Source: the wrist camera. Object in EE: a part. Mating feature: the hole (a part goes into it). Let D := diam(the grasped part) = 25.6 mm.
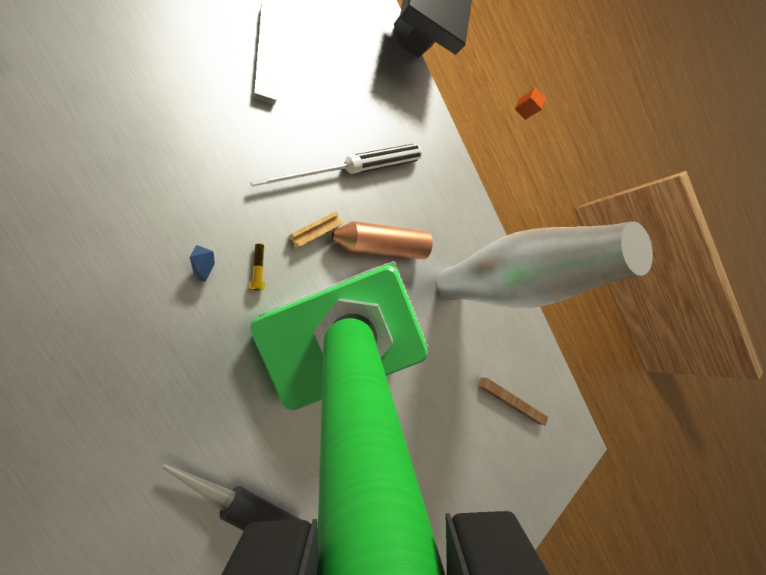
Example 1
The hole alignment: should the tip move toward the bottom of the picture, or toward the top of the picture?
Down
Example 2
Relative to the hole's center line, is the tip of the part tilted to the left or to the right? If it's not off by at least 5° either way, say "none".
Left
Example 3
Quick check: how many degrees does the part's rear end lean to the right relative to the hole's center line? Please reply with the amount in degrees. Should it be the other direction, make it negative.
10
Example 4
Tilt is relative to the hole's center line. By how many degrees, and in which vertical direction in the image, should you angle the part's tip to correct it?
9° down
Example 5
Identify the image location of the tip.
(349, 342)
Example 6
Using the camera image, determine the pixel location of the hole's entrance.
(352, 337)
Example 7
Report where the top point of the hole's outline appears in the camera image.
(352, 313)
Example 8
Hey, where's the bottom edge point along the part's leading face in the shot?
(349, 365)
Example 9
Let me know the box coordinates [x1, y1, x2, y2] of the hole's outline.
[328, 313, 377, 361]
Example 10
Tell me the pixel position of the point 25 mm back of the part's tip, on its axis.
(352, 364)
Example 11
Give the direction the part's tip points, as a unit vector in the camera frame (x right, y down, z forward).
[-0.15, -0.26, 0.95]
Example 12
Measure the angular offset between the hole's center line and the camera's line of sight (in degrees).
15
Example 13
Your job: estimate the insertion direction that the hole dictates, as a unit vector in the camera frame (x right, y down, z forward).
[0.03, -0.10, 0.99]
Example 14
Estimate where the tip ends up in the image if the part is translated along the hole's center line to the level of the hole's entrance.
(352, 335)
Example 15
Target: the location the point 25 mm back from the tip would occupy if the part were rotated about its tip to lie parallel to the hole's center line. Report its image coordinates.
(342, 356)
